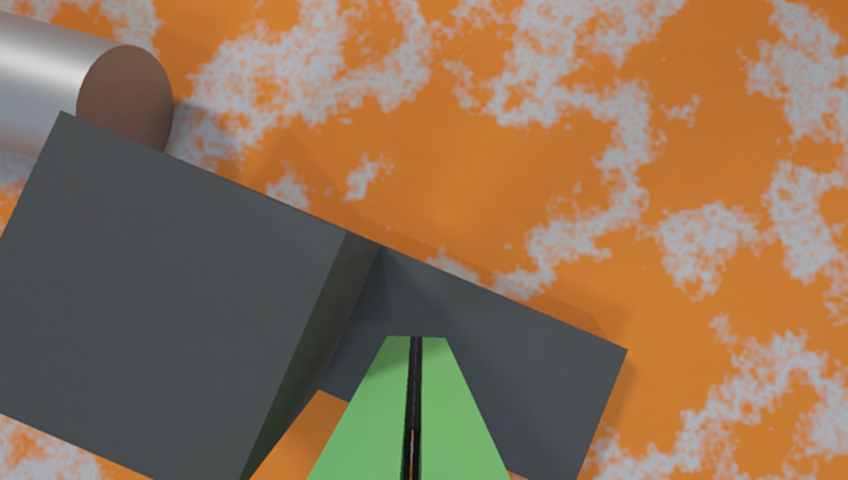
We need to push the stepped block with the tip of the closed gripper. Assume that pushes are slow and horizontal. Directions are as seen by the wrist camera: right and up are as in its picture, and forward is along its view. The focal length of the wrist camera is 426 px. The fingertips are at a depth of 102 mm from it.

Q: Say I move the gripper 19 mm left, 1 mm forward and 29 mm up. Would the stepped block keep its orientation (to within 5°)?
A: No.
